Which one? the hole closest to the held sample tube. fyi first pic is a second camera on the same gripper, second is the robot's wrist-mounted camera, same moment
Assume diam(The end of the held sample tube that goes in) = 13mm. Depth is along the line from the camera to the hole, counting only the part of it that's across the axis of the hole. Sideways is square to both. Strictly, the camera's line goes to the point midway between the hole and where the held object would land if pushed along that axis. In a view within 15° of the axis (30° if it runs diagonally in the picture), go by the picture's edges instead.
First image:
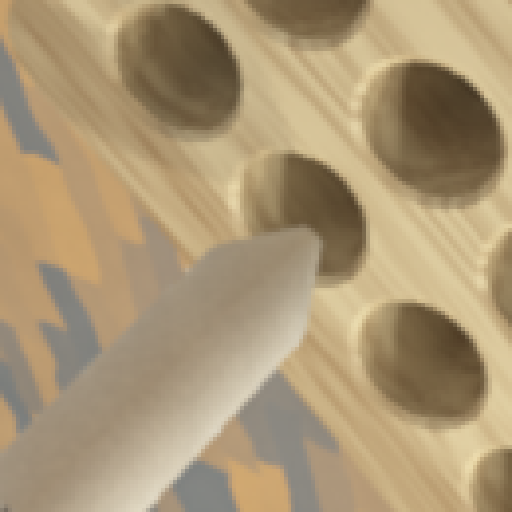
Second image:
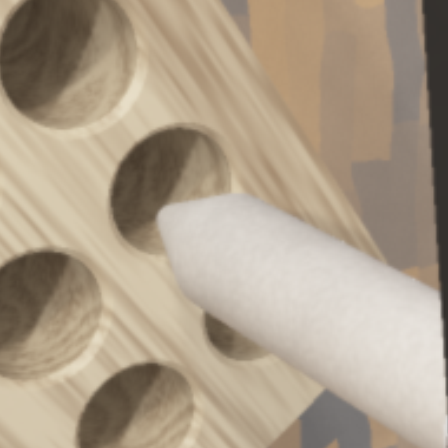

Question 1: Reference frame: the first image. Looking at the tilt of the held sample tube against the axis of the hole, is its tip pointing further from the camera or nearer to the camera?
nearer

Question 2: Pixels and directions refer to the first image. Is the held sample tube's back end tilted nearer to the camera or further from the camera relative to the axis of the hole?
further

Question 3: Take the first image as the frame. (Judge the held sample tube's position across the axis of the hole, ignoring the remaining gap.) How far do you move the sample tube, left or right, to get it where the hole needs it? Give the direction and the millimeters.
2 mm left

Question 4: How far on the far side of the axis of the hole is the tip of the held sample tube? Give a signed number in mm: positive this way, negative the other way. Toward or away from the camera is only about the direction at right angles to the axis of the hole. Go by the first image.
-3

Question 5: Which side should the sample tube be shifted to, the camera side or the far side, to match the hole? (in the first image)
The far side, 3 mm.

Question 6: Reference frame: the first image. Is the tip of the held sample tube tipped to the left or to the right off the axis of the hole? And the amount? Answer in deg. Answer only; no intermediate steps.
right, 1°
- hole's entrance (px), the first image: (298, 218)
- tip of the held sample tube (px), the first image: (306, 240)
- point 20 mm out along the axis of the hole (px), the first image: (207, 316)
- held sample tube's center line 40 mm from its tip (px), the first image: (92, 463)
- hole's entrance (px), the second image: (176, 195)
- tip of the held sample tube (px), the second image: (169, 218)
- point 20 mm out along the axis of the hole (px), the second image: (271, 253)
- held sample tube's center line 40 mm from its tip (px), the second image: (399, 350)
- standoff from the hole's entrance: 5 mm
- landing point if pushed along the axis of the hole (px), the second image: (148, 204)
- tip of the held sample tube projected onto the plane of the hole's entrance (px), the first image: (327, 217)
